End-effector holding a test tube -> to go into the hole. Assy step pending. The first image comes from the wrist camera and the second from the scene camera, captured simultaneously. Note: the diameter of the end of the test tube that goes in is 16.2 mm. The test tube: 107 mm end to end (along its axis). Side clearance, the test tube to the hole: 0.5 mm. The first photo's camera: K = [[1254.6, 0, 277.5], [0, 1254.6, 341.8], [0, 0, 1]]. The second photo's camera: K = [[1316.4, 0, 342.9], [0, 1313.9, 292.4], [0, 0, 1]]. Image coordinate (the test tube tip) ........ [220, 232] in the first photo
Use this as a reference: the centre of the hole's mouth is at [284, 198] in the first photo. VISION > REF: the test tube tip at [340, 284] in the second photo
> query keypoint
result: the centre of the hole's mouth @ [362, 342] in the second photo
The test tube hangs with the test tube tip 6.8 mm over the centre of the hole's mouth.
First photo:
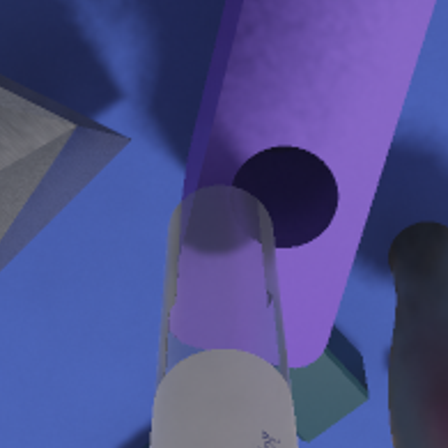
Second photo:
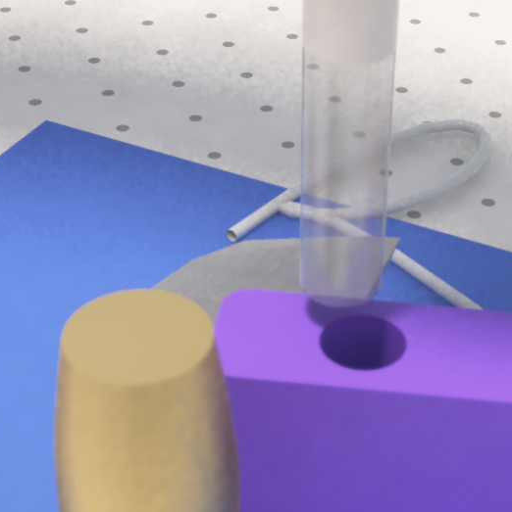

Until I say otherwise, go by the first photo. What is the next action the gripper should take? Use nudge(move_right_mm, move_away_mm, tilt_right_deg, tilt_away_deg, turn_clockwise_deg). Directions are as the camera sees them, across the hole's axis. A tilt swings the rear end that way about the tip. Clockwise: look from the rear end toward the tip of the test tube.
nudge(10.0, -3.0, -2, -1, 0)
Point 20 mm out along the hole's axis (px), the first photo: [287, 247]
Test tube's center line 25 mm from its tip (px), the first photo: [221, 303]
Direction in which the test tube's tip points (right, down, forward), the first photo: [-0.05, -0.47, 0.88]
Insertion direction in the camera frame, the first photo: [-0.02, -0.45, 0.89]
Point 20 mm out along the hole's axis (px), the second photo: [367, 258]
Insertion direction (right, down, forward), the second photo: [-0.04, 0.79, 0.61]
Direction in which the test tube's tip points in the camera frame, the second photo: [-0.03, 0.78, 0.63]
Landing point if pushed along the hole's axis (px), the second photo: [339, 311]
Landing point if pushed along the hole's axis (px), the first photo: [221, 216]
